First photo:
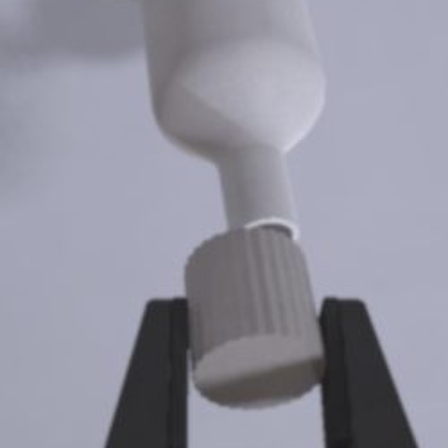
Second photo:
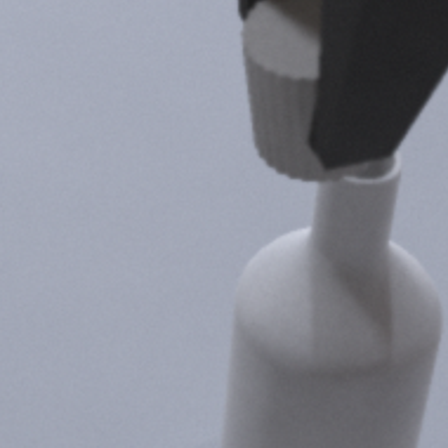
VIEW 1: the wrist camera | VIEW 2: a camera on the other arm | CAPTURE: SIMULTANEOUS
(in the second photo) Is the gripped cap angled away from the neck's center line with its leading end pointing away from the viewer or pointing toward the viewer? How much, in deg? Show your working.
Leading end at [320, 133]
10 mm back along its center line: [316, 82]
If it were straight, that would be at [328, 77]
The difference has a component of 5.6 px toward the viewer
At about 4.29 px/mm, that's 5.6 / 4.29 = 1.3 mm
Its tail end leans asin(1.3 / 10) = 7° that way, so its leading end points away from the viewer
Answer: 7 deg away
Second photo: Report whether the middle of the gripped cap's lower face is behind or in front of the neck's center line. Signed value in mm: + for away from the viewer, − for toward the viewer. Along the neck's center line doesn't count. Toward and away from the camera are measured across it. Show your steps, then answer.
The second photo: leading end at [320, 133], neck at [361, 157]
The first photo: leading end at [244, 269], neck at [264, 238]
Let g be the gap along the axis, d the offset away from the second photo's camera, and s the offset to the right in the second photo
s ≈ -6.4 mm
In the second photo it looks 2.5 mm out along the axis: 0.78 g + 0.63 d + 0.01 s = 2.5
In the first photo it looks -4.0 mm across the axis (right is positive): 0.78 d - 0.62 s = -4.0
Solving: g = 11.5 mm, d = -10.2 mm
Answer: -10.2
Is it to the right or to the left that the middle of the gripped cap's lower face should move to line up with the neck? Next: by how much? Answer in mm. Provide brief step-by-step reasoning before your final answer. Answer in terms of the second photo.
Leading end at [320, 133], neck at [361, 157]
Gap along the axis ≈ 11.6 mm
Pushed straight on, it lands at [312, 194]
Its miss has a component of 43.4 px to the left
Scale that way ≈ 6.74 px/mm
Offset = 43.4 / 6.74 = 6.4 mm
Answer: 6.4 mm right
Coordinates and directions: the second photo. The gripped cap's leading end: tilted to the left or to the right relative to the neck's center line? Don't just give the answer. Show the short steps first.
Leading end at [320, 133]
10 mm back along its center line: [316, 82]
If it were straight, that would be at [328, 77]
The difference has a component of 10.6 px to the left
At about 7.25 px/mm, that's 10.6 / 7.25 = 1.5 mm
Its tail end leans asin(1.5 / 10) = 9° that way, so its leading end points to the right
Answer: right
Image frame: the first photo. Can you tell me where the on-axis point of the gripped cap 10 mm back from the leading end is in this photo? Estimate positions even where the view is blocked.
[251, 319]
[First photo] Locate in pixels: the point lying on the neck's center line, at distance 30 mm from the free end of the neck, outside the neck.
[294, 399]
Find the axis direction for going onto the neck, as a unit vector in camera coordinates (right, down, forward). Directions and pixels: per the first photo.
[-0.13, -0.86, 0.50]
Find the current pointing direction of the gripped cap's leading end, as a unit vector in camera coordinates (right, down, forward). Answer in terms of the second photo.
[0.12, 0.73, 0.67]
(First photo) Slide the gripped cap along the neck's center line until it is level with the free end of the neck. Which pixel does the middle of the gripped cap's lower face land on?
[234, 208]
